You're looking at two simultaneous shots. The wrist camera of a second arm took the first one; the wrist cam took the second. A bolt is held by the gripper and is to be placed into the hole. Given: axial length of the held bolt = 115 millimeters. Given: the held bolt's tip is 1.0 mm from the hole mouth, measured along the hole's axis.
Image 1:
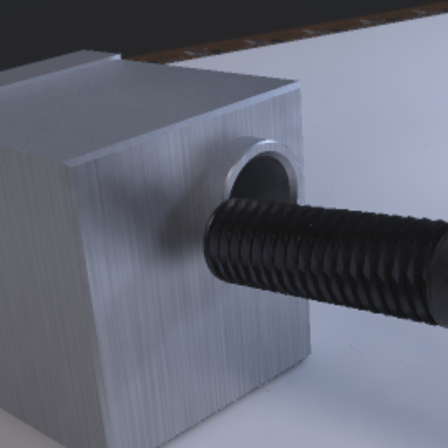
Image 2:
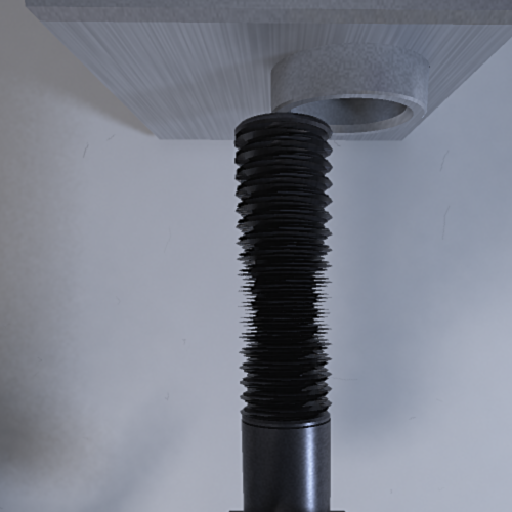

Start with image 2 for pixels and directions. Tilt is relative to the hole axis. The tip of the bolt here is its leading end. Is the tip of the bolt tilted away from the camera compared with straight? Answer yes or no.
yes

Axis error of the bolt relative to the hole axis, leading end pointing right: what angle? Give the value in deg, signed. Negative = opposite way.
-1

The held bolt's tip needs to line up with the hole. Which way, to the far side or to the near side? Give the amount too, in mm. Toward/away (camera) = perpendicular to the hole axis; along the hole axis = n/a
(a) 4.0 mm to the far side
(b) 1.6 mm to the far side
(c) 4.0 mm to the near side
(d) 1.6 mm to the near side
c

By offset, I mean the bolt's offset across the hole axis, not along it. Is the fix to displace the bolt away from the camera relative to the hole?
No

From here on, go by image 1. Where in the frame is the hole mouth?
[263, 203]

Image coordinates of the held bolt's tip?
[232, 239]

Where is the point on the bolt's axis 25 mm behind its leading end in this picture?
[317, 253]

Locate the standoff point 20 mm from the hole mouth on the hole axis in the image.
[331, 219]

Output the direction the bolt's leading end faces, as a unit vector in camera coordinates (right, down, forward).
[-0.67, -0.19, 0.72]

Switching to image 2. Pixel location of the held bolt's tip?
[282, 129]

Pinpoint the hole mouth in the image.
[347, 117]

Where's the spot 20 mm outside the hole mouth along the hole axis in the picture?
[344, 228]

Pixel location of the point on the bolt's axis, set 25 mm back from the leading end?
[284, 259]

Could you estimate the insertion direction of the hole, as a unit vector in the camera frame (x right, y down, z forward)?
[0.00, -0.97, -0.25]

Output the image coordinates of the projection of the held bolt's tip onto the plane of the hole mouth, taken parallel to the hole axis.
[282, 124]

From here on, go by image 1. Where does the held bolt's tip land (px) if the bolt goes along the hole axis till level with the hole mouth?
[228, 238]
